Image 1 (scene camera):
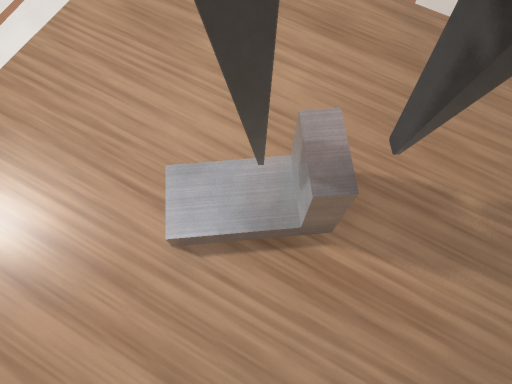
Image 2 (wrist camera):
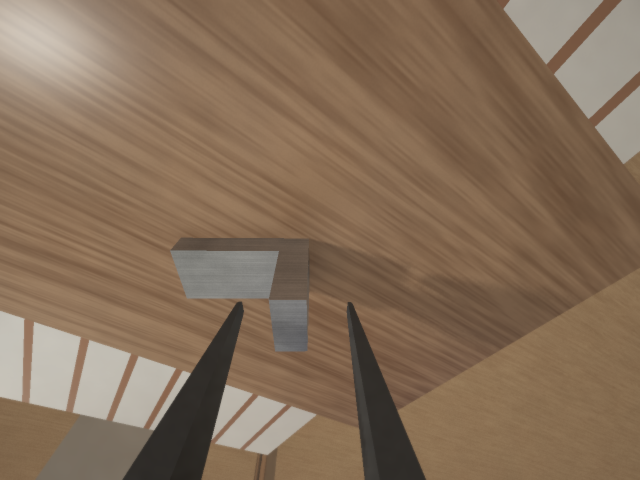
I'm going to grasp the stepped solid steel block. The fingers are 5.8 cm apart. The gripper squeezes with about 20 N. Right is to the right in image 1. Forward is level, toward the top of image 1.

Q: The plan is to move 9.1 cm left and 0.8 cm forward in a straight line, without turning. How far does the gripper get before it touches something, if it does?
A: About 2.4 cm
